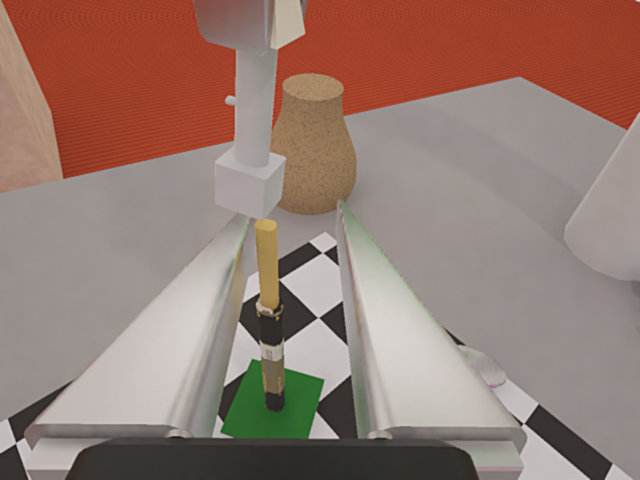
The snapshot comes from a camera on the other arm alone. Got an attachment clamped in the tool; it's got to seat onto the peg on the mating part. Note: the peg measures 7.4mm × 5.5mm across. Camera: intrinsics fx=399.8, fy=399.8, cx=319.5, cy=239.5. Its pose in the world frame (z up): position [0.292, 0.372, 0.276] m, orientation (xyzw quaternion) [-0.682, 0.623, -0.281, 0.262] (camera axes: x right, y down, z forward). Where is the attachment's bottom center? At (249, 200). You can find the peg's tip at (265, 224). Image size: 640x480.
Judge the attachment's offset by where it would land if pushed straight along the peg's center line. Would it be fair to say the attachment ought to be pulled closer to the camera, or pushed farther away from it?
pulled

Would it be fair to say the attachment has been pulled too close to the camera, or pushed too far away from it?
pushed

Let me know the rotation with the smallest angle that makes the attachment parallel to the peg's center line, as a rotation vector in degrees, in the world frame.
[-5, -4, 0]

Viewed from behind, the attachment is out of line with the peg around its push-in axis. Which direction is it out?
Clockwise

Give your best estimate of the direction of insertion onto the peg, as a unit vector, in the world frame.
[0.00, 0.00, -1.00]

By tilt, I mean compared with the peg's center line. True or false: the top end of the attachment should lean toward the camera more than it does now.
True

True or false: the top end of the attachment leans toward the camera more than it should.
False

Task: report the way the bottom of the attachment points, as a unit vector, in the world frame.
[-0.07, 0.09, -0.99]

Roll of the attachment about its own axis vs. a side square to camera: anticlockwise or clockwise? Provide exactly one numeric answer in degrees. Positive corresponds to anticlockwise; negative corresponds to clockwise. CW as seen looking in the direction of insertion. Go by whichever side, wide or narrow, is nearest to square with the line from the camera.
-25

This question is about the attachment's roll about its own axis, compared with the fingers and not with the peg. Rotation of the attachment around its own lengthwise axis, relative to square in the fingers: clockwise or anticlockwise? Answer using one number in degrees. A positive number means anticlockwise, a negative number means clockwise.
0

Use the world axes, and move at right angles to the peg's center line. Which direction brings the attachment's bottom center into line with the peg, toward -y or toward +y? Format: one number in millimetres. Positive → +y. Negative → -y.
-5.4

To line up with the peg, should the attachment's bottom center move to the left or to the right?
right

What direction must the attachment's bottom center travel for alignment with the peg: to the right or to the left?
right

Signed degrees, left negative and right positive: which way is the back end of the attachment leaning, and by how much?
+6°

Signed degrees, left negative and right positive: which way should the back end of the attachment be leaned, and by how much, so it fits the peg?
-6°
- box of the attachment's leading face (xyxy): [214, 182, 282, 221]
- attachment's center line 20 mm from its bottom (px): (252, 147)
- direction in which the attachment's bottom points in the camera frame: [-0.15, 0.74, 0.65]
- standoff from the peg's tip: 8.5 mm
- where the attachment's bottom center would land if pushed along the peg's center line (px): (251, 219)
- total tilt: 7°
